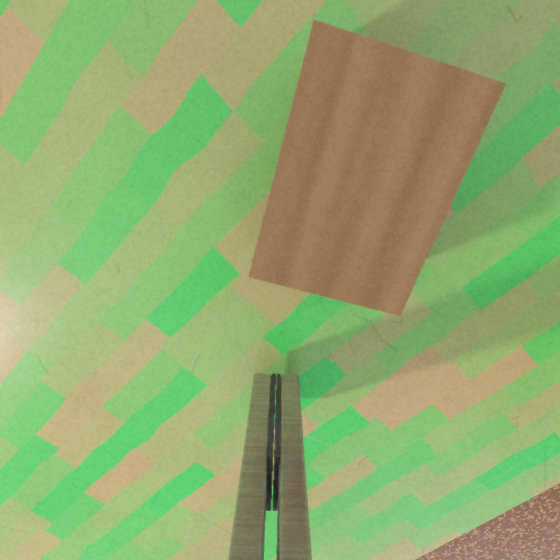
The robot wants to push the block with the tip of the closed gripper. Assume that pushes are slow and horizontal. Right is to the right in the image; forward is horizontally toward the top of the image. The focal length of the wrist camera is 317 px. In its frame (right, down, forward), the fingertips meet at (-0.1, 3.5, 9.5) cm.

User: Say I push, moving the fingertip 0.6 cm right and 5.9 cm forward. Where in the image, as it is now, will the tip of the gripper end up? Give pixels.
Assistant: (298, 193)

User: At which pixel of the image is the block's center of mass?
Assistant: (351, 186)

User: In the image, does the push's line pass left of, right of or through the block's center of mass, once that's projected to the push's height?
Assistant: Left of it

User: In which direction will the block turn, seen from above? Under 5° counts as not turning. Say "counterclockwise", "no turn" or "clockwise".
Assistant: clockwise
